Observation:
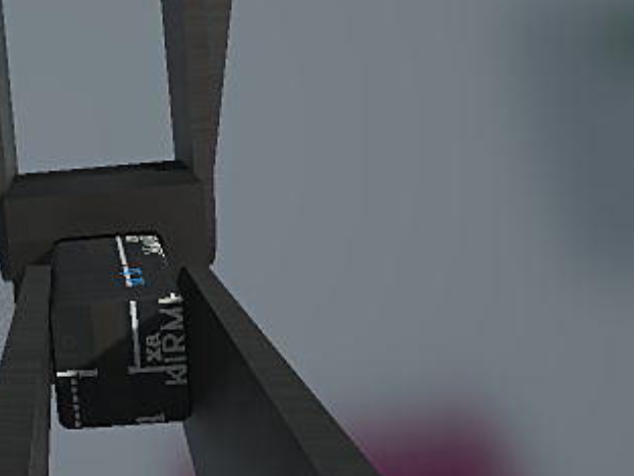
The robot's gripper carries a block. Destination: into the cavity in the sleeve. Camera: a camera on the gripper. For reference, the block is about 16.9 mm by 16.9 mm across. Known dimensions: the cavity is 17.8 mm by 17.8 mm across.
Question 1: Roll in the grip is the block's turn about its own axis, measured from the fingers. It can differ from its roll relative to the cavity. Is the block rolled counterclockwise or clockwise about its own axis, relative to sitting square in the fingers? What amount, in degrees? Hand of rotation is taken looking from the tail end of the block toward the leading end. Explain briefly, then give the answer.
Across its leading end, its midline runs from (59, 292) to (159, 284)
Square in the fingers, that would run from (59, 287) to (159, 288)
So it's rolled about 5° counterclockwise
Answer: Counterclockwise, 5 degrees
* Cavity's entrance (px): (111, 287)
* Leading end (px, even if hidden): (109, 288)
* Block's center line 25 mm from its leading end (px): (119, 356)
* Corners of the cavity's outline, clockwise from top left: (51, 238), (162, 229), (170, 335), (61, 344)
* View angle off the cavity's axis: 20 degrees
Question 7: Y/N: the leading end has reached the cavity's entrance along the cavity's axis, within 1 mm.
Yes
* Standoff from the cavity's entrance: 0.2 mm
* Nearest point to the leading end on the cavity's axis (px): (111, 287)
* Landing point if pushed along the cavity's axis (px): (109, 287)
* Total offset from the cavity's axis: 0.3 mm
